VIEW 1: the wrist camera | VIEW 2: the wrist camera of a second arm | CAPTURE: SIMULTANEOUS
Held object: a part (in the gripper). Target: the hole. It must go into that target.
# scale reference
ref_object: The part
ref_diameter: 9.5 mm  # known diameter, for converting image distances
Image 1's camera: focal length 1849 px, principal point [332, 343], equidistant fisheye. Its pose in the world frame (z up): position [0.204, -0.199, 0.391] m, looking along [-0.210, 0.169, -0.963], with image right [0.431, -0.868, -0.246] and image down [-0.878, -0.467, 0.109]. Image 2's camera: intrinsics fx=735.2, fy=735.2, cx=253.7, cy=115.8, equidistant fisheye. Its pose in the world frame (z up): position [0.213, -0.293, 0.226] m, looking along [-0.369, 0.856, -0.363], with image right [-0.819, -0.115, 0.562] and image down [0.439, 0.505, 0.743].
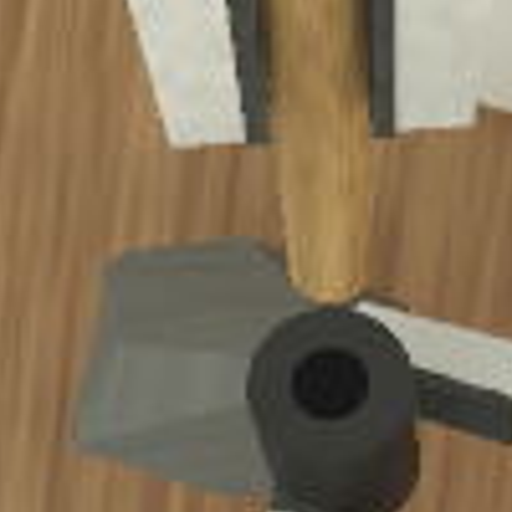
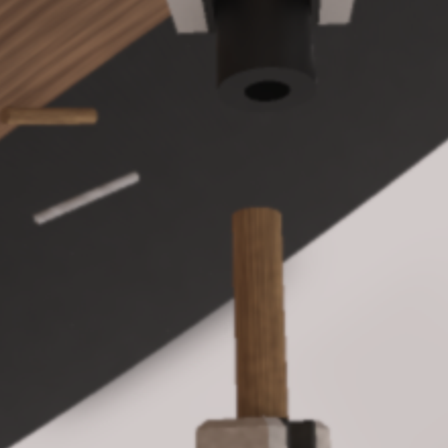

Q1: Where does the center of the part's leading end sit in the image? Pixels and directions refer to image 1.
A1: [330, 264]
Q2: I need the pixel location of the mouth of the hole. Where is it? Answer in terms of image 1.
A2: [329, 383]
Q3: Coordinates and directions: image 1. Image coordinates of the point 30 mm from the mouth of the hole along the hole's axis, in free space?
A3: [311, 280]
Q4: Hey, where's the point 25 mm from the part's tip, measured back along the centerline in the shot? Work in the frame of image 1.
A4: [323, 154]
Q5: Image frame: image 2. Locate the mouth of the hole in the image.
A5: [267, 91]
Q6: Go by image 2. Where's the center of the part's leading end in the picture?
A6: [256, 215]
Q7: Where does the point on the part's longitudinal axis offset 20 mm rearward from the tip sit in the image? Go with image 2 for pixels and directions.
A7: [259, 314]
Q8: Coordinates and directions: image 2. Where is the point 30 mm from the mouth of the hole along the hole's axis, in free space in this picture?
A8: [275, 227]
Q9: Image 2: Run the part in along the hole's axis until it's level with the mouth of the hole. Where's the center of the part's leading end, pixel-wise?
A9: [250, 90]
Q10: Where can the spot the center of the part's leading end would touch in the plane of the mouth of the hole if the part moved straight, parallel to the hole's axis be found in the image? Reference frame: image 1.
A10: [346, 360]
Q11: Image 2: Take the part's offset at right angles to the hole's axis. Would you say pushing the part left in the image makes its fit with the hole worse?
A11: Yes
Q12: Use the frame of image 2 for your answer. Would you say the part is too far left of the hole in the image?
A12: Yes
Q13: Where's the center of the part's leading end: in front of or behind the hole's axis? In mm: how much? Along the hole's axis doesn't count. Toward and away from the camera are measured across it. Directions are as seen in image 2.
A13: 0.8 mm in front
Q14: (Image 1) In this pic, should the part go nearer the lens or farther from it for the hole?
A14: Nearer
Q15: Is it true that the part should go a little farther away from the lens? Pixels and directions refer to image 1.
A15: No
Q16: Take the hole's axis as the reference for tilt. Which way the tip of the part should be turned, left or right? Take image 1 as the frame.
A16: It should be turned to the right.
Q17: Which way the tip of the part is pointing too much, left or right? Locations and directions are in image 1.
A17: It points too much to the left.
